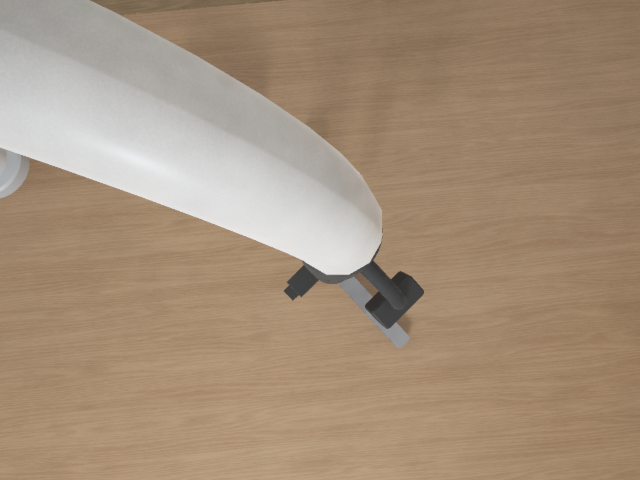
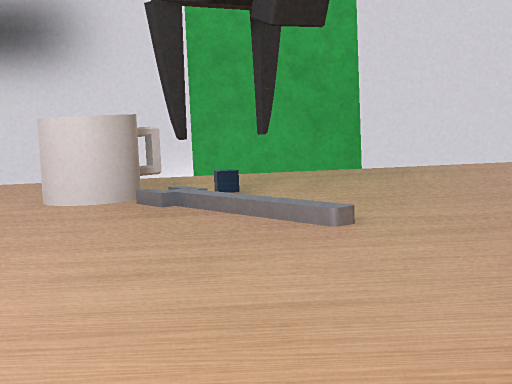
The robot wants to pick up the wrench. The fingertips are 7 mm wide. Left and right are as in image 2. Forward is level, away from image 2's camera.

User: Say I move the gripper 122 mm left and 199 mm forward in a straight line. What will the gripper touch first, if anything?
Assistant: The mug
